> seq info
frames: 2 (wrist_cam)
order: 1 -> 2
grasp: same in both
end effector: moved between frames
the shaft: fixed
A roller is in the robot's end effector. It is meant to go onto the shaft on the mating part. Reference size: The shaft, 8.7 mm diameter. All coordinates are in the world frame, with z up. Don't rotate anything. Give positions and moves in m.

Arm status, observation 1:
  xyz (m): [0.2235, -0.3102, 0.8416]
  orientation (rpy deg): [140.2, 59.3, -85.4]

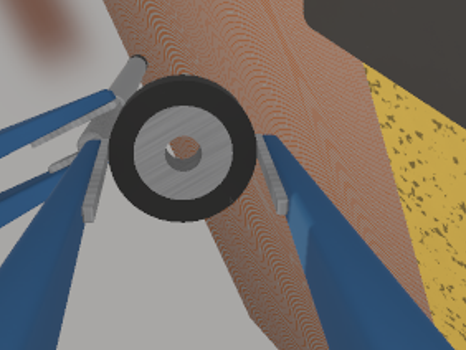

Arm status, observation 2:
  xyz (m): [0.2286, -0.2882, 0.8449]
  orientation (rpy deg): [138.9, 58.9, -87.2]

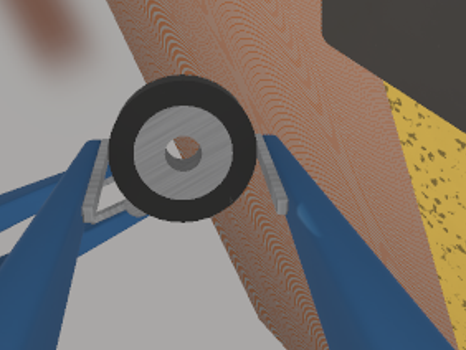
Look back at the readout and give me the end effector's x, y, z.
[0.2286, -0.2882, 0.8449]
